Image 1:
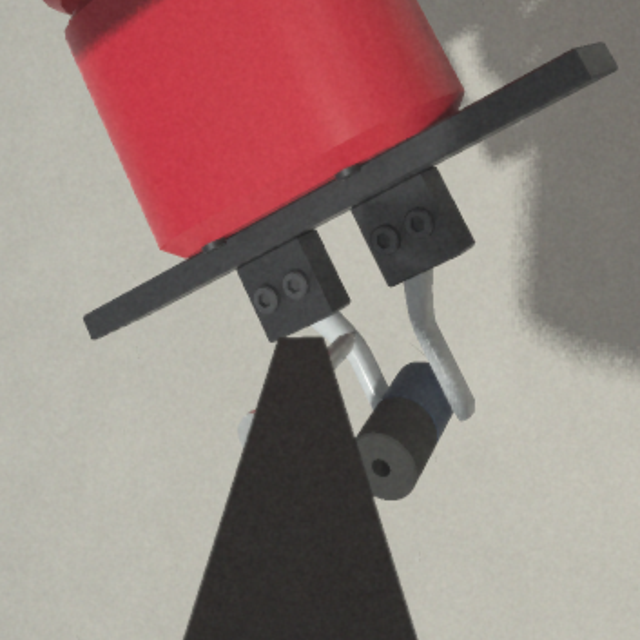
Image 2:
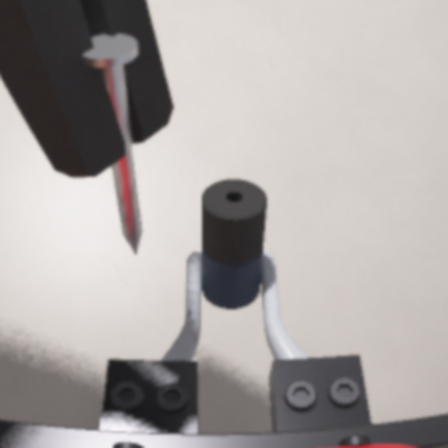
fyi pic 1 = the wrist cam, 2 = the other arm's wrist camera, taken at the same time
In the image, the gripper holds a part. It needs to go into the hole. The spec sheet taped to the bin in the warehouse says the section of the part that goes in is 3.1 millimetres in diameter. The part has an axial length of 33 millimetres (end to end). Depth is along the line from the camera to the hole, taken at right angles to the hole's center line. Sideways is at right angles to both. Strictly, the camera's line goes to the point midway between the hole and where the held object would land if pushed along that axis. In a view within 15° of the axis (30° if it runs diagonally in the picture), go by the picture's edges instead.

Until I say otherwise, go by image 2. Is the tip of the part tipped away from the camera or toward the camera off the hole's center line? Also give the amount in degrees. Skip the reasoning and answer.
2.6 deg away
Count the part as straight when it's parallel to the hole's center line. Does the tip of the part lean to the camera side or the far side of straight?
It leans to the far side, by 2.6°.
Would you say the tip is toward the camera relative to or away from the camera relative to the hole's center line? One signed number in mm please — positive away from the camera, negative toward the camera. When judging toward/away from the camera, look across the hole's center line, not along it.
-25.2
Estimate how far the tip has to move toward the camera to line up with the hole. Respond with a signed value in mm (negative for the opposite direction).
-25.2
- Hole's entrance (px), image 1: (380, 468)
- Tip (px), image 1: (354, 332)
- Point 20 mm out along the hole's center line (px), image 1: (337, 542)
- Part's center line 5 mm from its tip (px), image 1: (343, 345)
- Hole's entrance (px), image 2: (234, 196)
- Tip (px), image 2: (135, 253)
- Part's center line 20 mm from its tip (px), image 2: (119, 142)
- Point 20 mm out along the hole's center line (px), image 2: (237, 105)
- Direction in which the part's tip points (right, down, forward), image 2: [0.03, 0.88, 0.48]
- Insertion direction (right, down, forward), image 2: [0.00, 0.90, 0.44]
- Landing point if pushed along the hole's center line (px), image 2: (140, 295)
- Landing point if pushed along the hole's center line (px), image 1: (374, 307)
